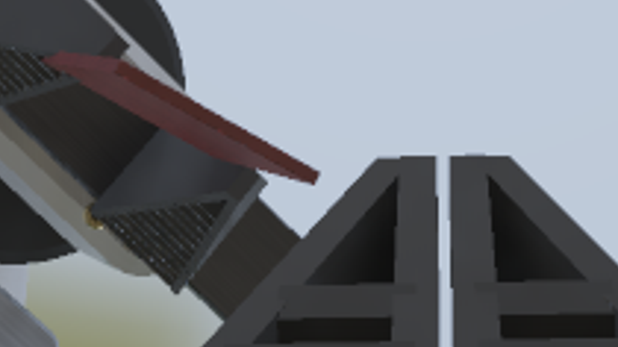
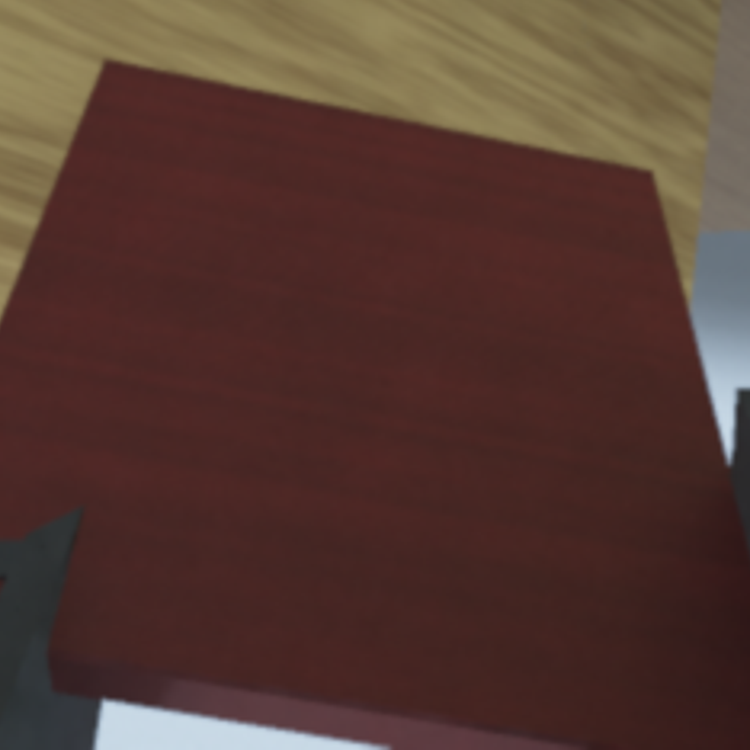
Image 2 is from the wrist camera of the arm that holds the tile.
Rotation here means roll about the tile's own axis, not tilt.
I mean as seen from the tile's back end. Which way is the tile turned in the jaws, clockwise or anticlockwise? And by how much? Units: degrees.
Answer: 14° clockwise
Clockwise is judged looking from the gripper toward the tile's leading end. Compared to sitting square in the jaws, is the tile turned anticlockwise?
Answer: no
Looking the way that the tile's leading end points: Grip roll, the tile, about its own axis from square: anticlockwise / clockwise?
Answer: clockwise
